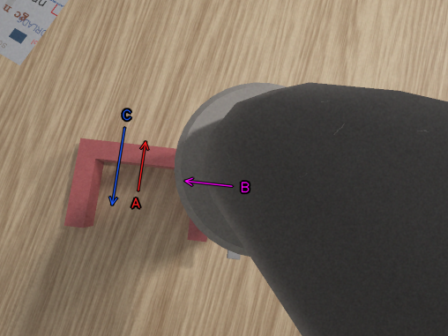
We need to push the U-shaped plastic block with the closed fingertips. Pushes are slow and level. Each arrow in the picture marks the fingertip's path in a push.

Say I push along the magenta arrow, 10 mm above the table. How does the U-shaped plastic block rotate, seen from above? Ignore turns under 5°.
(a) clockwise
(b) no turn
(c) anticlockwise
b
